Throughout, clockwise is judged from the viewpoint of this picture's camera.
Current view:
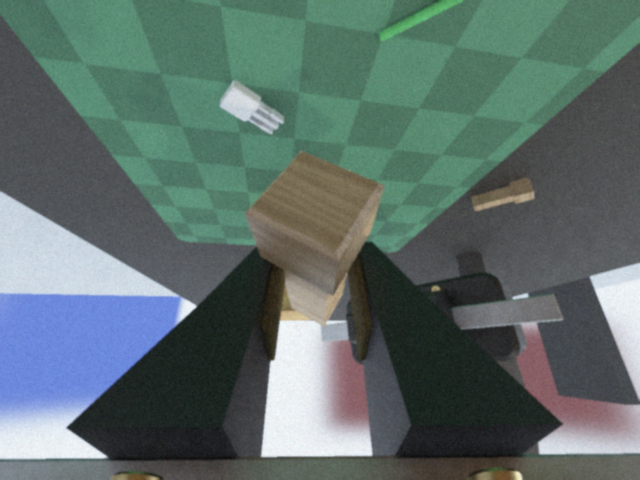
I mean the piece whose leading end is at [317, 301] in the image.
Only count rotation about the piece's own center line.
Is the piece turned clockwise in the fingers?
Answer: yes
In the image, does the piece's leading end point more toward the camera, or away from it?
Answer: away
